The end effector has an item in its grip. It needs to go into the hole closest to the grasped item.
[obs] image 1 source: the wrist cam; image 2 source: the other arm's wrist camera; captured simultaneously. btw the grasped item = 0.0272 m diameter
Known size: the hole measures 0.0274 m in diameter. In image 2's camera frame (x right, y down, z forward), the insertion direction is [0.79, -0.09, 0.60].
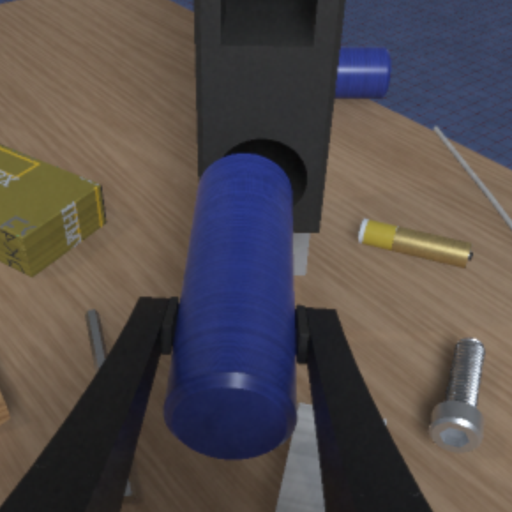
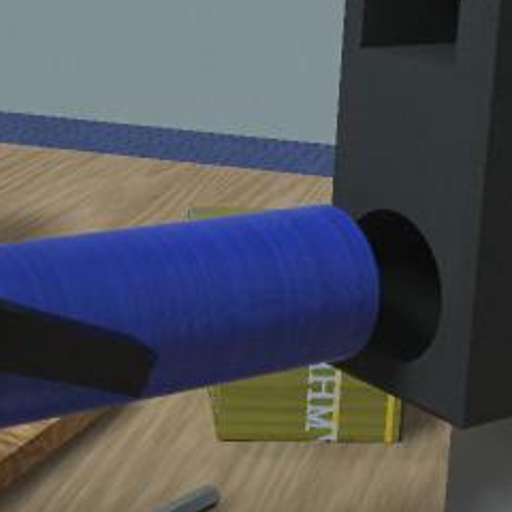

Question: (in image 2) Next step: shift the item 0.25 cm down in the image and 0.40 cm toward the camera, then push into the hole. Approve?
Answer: Yes. It's already straight, so go ahead.
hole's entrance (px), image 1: (261, 179)
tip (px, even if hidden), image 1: (244, 191)
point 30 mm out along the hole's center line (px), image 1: (259, 240)
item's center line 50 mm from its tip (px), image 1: (237, 308)
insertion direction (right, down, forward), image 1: [0.07, -0.67, 0.74]
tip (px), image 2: (337, 280)
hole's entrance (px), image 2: (388, 286)
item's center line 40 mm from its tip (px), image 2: (141, 312)
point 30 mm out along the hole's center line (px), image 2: (249, 310)
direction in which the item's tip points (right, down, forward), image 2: [0.79, -0.09, 0.60]
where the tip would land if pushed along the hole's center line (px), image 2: (371, 274)
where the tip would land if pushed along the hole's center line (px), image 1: (245, 176)
